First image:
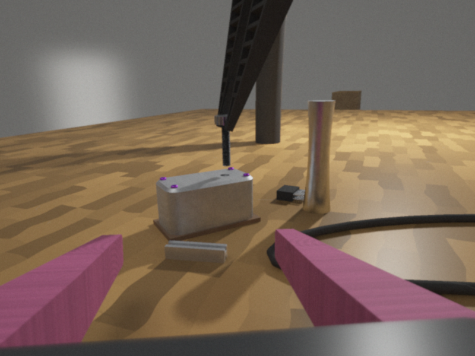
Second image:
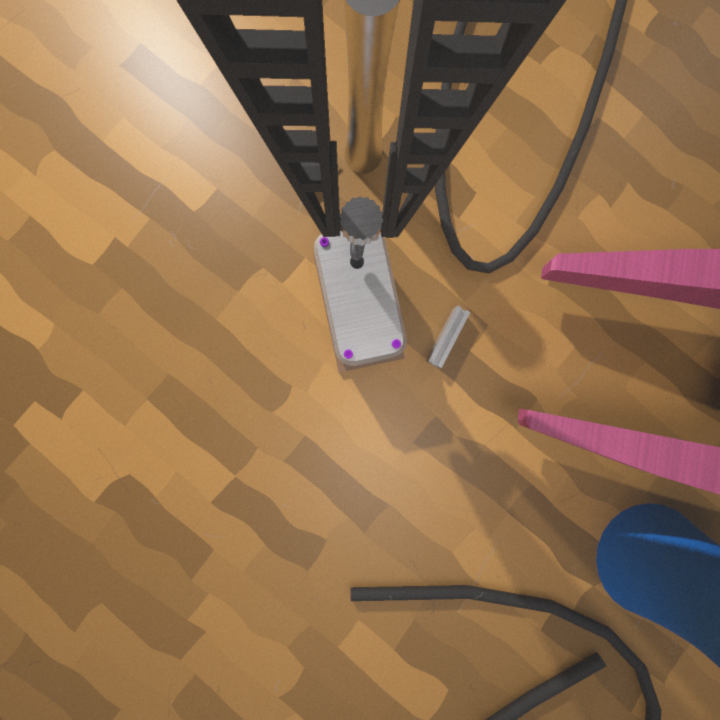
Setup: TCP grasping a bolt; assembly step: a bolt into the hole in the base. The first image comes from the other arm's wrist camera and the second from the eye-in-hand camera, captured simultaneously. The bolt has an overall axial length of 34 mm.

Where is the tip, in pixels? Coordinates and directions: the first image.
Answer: (226, 165)

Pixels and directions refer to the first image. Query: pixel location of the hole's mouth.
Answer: (224, 175)

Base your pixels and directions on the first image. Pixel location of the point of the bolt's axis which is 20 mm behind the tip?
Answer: (225, 136)

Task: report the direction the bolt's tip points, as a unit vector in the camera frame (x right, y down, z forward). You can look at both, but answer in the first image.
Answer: [0.02, 0.95, 0.30]

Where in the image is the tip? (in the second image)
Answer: (356, 253)

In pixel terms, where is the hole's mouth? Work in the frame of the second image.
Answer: (357, 261)

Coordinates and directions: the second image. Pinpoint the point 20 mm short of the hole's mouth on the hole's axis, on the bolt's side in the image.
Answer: (357, 245)

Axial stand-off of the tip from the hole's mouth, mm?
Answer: 6.7 mm

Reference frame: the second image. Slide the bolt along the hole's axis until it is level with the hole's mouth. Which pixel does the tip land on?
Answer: (356, 258)

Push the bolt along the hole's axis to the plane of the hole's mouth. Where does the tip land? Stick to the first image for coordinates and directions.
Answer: (226, 174)

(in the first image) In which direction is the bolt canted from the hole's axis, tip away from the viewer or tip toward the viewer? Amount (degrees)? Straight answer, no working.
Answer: 2.1° away

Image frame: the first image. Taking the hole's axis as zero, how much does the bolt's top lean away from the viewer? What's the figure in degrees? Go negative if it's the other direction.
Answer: -2.1

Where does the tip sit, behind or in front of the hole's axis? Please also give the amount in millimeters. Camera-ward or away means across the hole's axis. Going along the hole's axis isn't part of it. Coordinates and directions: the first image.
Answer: 0.7 mm behind

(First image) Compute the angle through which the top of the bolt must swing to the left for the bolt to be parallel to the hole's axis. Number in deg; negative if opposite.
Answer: 0.0

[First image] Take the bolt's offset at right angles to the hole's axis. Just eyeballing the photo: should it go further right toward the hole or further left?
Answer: It should go further left.
